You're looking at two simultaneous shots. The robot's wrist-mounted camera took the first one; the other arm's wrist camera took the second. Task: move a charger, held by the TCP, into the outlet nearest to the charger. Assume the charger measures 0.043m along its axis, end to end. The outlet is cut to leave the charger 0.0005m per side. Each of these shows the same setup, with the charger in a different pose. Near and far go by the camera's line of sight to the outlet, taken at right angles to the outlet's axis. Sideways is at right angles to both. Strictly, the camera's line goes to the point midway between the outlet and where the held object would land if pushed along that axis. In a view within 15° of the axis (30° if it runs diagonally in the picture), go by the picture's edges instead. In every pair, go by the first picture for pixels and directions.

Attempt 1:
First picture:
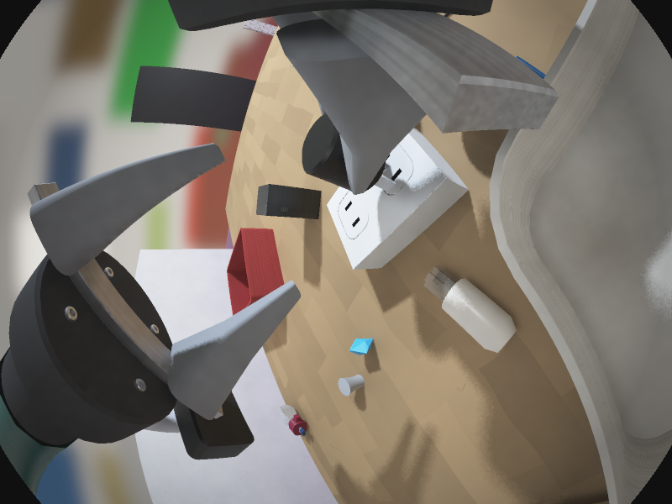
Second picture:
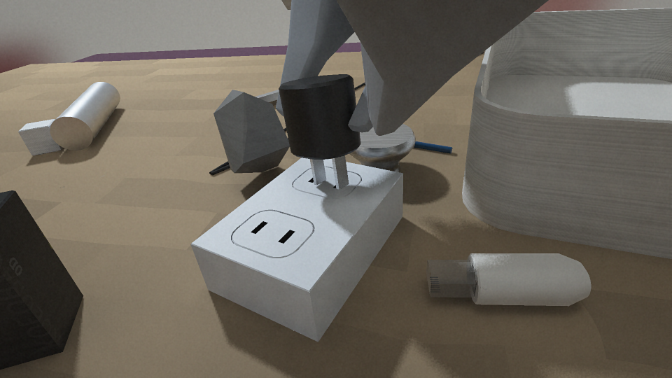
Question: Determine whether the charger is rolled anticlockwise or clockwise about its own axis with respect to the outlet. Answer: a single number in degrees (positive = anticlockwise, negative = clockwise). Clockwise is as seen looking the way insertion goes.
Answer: -10
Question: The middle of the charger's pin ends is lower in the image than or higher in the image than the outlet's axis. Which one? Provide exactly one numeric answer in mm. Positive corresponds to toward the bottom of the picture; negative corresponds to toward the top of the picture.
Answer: +5.7

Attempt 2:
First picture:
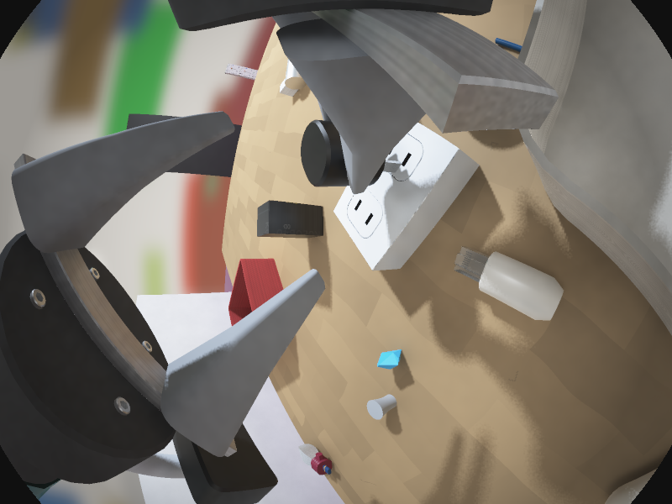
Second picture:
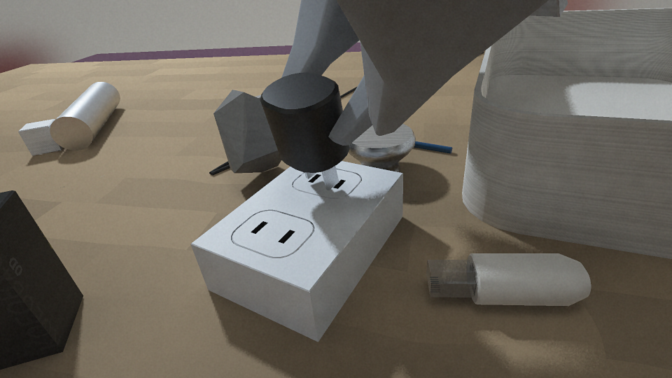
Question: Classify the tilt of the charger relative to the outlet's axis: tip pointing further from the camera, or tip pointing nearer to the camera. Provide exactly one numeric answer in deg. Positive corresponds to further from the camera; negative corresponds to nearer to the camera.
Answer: -2
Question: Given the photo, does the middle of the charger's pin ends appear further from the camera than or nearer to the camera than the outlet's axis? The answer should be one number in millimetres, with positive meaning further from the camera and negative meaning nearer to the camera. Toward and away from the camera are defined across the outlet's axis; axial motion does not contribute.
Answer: +0.6
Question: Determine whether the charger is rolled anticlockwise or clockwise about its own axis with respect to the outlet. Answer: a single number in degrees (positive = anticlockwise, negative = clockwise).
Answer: -16
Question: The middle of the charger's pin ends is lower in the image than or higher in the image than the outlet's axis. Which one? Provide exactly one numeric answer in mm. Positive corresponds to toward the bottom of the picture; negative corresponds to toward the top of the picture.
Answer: +3.4
